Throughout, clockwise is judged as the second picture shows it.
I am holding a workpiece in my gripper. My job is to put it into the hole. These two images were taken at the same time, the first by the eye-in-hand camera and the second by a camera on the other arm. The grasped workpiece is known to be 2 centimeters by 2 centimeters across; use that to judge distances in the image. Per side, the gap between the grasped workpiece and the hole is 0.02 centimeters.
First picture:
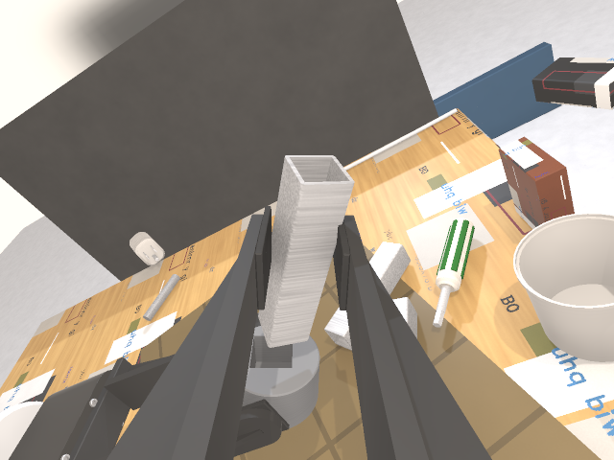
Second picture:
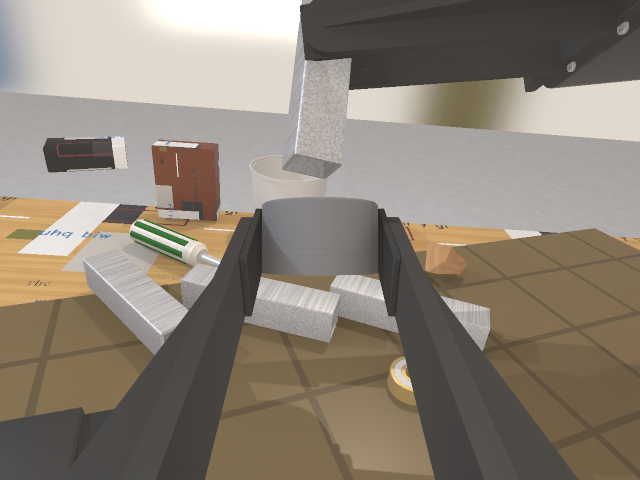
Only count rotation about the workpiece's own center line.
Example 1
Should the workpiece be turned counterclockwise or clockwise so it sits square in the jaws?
Counterclockwise
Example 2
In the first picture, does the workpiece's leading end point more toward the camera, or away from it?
Away
